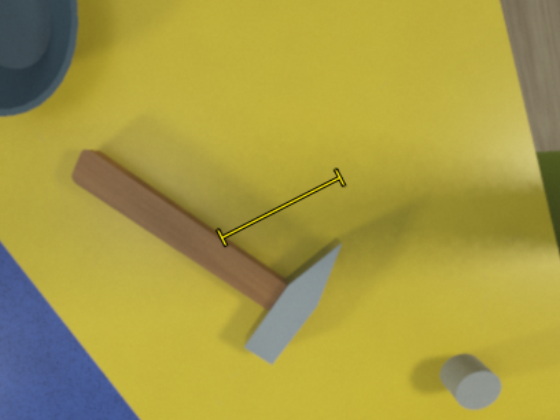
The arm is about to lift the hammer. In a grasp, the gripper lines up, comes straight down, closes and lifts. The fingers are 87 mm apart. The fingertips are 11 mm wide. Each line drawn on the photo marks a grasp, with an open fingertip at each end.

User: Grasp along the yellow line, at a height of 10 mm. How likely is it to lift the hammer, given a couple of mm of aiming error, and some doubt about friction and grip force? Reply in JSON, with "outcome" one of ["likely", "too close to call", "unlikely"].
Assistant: {"outcome": "unlikely"}
